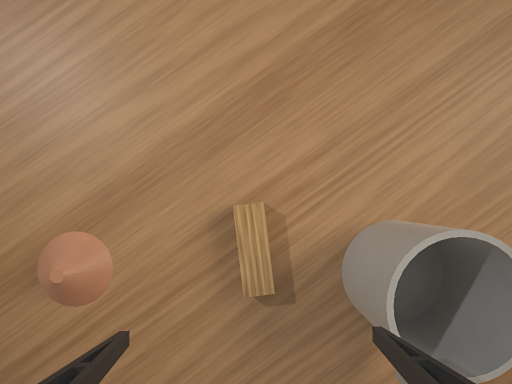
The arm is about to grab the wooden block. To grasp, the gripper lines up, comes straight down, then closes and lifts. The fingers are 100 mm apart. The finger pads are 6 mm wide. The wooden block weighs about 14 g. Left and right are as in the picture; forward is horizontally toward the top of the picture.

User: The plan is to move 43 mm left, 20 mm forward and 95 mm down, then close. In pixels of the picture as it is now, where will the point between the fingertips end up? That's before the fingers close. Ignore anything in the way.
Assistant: (189, 251)

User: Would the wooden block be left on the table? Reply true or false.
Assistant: true
